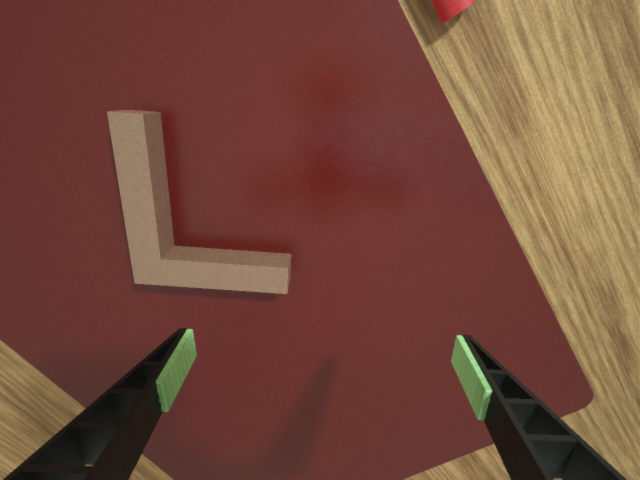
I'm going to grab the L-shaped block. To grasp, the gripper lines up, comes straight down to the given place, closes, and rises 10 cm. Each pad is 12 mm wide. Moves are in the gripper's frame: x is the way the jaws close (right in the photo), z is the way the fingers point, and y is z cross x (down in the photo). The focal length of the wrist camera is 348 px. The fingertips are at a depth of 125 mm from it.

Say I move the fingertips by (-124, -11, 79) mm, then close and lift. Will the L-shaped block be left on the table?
No.
